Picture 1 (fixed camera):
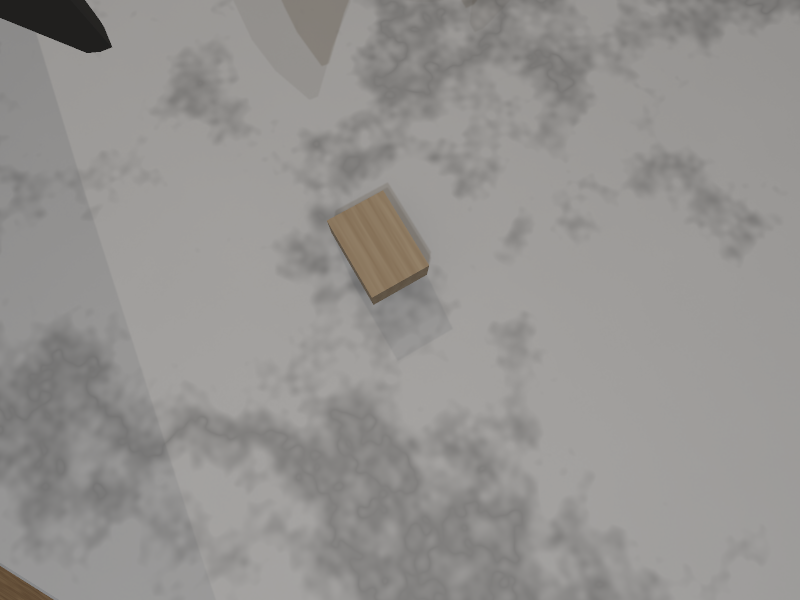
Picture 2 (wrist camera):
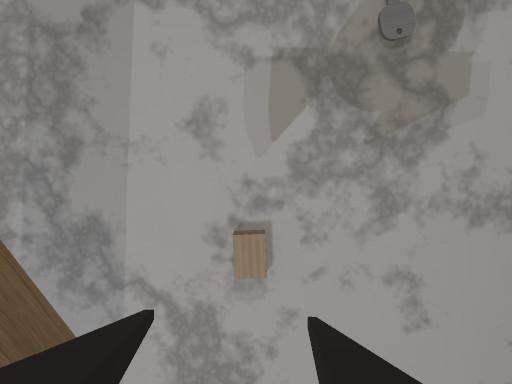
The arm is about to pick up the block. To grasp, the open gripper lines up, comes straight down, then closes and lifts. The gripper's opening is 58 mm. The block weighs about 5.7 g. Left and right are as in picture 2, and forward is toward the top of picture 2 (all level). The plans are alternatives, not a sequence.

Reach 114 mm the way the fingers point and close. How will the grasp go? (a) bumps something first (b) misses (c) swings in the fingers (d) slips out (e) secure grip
e

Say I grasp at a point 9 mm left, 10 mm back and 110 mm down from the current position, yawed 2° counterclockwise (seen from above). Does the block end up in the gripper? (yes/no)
yes

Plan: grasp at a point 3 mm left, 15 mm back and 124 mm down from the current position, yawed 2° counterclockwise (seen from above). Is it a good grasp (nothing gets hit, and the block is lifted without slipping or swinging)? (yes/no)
no

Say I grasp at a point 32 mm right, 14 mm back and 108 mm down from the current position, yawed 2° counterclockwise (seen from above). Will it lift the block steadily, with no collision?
No.

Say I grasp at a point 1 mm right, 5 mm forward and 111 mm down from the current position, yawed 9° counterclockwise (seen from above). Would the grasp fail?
No.
